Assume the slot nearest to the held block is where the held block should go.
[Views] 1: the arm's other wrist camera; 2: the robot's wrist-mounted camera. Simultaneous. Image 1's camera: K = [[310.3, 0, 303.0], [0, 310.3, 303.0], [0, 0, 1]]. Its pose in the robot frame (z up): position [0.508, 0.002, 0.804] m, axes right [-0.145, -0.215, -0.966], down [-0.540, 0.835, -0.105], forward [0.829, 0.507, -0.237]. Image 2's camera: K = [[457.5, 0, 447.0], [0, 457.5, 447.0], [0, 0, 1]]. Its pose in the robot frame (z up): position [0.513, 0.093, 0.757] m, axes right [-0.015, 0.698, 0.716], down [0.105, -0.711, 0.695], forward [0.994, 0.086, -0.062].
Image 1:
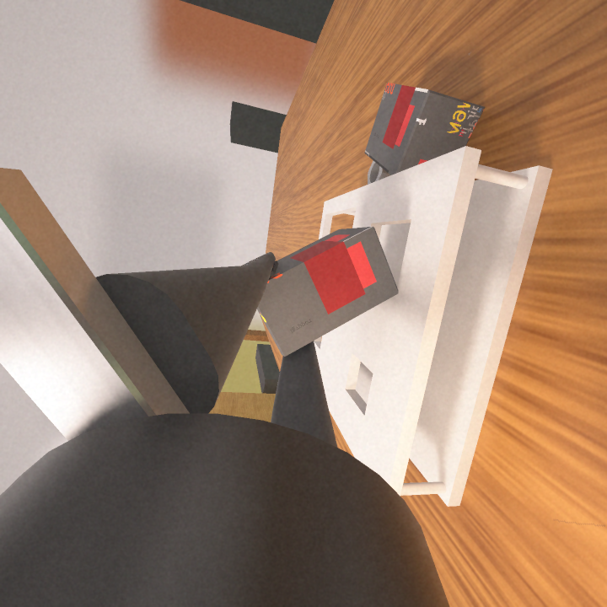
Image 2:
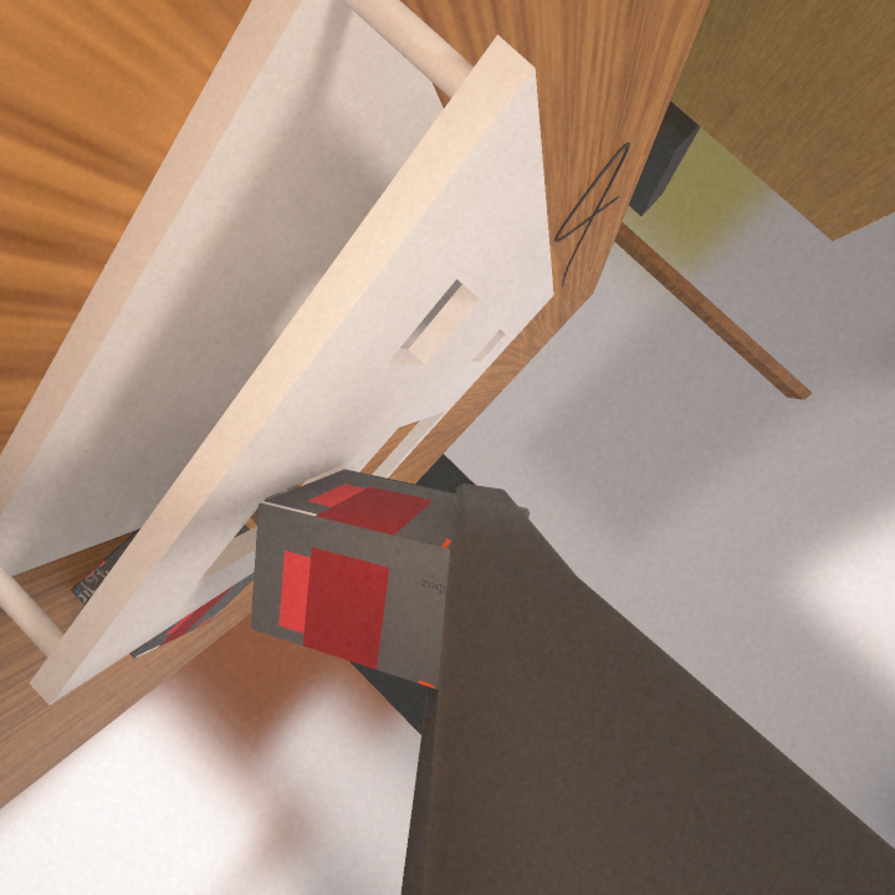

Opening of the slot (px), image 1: (382, 254)
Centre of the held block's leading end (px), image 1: (367, 257)
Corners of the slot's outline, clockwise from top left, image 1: (371, 223), (411, 219), (396, 293), (360, 280)
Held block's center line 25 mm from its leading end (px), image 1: (325, 279)
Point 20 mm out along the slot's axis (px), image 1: (347, 249)
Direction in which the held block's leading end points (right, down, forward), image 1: [0.87, -0.47, 0.13]
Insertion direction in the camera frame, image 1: [0.97, 0.10, 0.24]
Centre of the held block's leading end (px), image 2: (301, 537)
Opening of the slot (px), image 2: (279, 517)
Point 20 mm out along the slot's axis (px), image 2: (325, 564)
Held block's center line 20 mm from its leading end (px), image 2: (363, 554)
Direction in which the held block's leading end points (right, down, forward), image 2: [-0.95, -0.18, 0.24]
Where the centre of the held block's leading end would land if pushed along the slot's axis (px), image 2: (278, 514)
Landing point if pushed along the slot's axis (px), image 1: (384, 260)

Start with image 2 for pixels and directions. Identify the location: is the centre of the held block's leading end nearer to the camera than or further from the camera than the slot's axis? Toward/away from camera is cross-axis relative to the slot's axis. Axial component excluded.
Nearer

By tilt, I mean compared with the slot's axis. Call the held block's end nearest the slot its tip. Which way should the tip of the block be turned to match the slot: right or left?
Right

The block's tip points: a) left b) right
a

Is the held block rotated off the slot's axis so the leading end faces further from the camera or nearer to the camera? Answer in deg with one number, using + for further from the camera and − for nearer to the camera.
23

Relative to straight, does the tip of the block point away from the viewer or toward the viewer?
away

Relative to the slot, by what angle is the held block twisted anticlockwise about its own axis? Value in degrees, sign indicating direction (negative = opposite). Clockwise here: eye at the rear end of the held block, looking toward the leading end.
0

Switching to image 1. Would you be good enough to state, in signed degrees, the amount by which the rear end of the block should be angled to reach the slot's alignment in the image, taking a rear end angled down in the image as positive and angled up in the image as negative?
-34°
